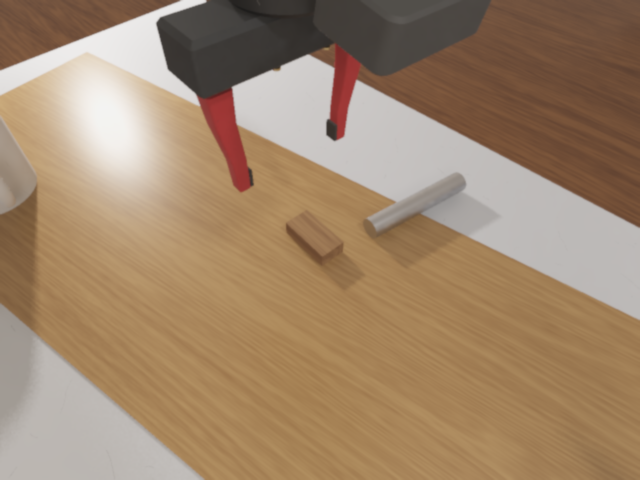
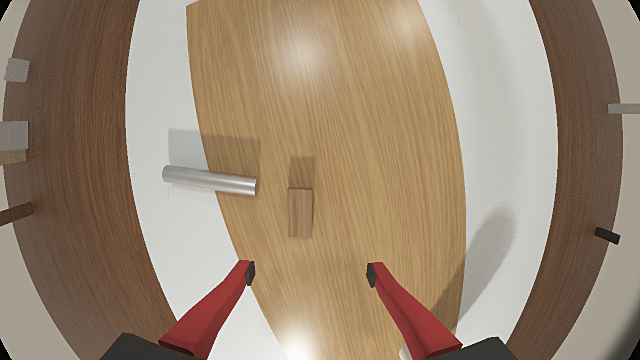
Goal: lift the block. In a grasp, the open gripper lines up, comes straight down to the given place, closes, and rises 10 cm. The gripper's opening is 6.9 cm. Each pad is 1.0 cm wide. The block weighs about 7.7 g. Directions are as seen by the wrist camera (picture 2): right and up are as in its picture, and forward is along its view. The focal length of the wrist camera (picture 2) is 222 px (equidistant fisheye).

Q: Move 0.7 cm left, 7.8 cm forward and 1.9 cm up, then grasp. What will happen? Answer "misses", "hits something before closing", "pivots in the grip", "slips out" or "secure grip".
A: secure grip

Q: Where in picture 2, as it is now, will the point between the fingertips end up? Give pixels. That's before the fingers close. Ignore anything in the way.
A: [306, 217]

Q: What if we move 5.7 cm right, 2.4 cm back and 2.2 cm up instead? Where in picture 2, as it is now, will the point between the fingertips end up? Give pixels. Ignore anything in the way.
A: [421, 243]

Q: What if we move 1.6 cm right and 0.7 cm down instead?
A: [336, 280]

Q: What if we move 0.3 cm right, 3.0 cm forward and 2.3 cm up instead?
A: [316, 224]

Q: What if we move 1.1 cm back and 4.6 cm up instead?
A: [309, 196]

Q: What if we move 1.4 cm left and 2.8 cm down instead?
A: [289, 307]

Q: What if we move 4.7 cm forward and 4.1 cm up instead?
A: [312, 196]

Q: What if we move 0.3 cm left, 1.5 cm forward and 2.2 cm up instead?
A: [306, 230]

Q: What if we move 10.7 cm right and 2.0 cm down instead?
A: [460, 282]
